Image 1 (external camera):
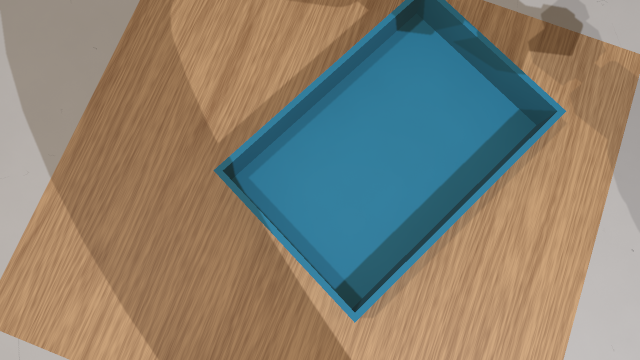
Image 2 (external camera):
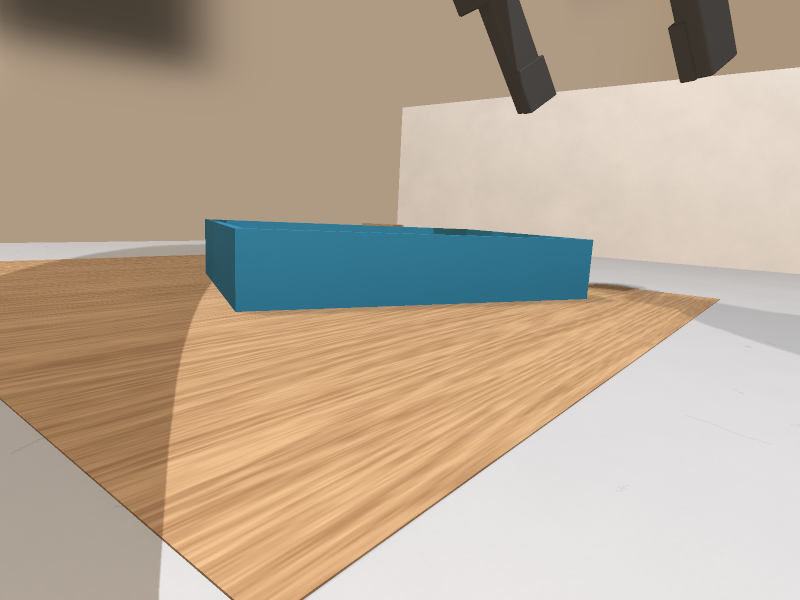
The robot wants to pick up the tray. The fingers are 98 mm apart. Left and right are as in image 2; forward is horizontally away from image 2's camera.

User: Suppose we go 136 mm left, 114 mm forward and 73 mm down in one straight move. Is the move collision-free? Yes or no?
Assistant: Yes
